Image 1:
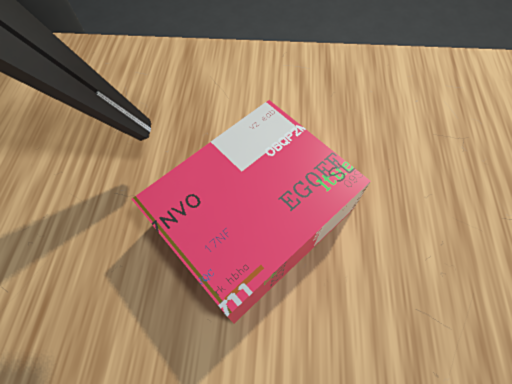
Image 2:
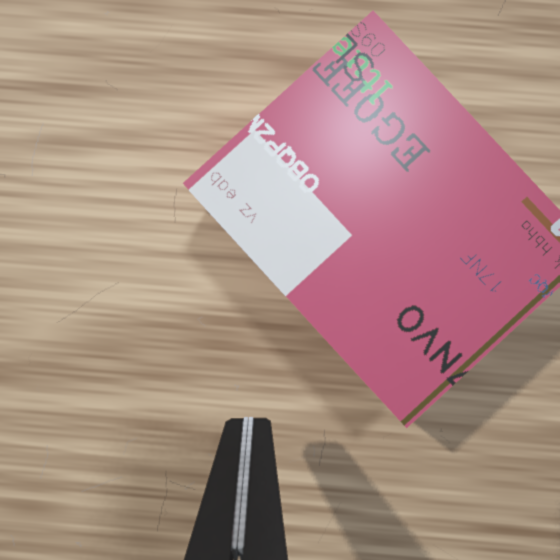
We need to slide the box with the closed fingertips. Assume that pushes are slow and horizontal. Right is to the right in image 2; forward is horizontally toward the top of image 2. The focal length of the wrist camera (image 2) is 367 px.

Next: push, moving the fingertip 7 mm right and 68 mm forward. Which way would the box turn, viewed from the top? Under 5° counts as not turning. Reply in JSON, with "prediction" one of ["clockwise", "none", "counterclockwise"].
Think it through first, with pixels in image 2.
The push goes from [249, 422] to [273, 189].
In image 2, it goes mostly up.
The center of mass is at [374, 226]. Projected to the push's height, it's at [385, 219].
The push's line passes left of the center of mass.
Pushing up, left of the center of mass, turns it clockwise.
Answer: {"prediction": "clockwise"}

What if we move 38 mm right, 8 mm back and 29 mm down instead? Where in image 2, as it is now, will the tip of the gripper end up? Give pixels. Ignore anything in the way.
[359, 414]

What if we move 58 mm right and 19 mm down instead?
[423, 402]

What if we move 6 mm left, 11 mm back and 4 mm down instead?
[231, 453]
